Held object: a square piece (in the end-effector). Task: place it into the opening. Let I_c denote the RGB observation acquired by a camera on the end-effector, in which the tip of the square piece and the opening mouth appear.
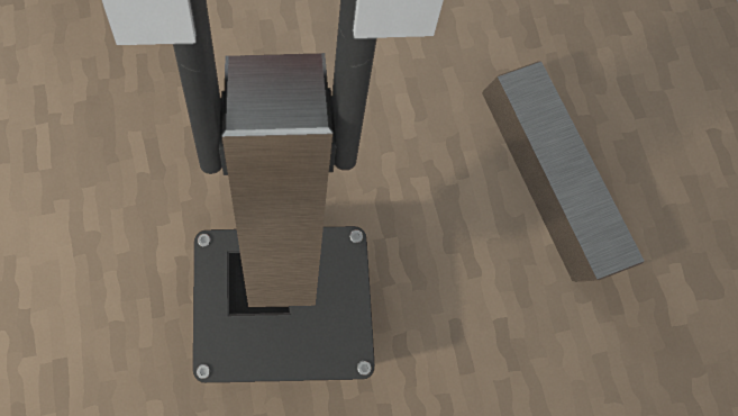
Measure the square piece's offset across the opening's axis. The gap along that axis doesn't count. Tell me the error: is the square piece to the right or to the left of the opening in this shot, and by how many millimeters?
To the right, 11.2 millimeters
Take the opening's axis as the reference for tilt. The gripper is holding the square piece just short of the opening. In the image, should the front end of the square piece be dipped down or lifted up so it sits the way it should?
up
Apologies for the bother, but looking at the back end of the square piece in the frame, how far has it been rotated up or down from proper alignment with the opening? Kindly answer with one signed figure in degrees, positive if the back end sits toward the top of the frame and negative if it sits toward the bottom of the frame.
+21°
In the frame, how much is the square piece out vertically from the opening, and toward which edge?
1.5 mm, toward the top edge
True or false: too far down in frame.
False
